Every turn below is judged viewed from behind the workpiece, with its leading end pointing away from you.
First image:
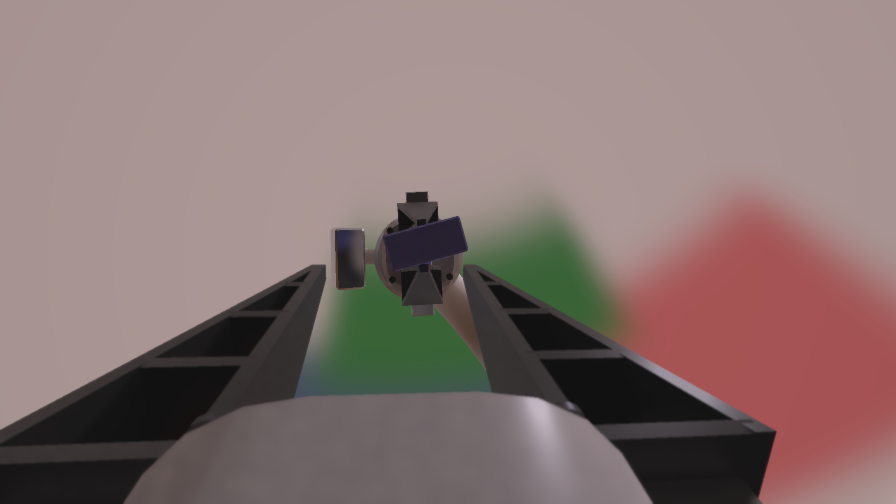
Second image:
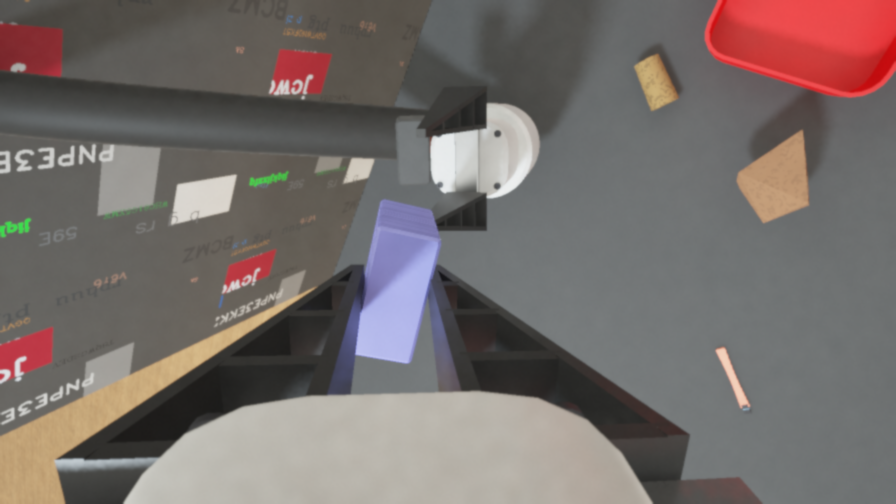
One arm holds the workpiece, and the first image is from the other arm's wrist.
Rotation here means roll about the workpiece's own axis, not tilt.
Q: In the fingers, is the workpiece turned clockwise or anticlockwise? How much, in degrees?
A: clockwise, 12°
